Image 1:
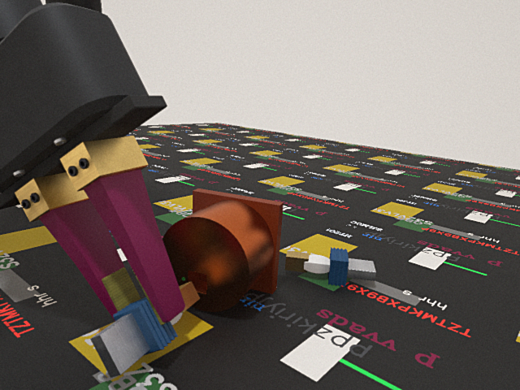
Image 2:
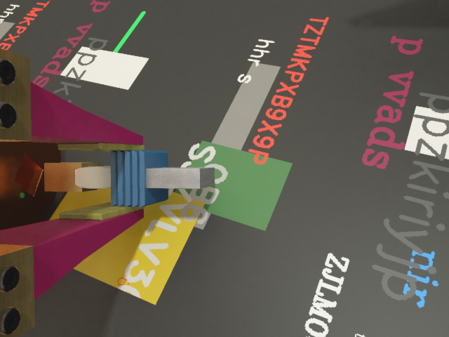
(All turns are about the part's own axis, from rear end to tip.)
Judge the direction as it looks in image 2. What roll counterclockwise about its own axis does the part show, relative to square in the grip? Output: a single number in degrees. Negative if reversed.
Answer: 0
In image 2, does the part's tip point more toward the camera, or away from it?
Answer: away
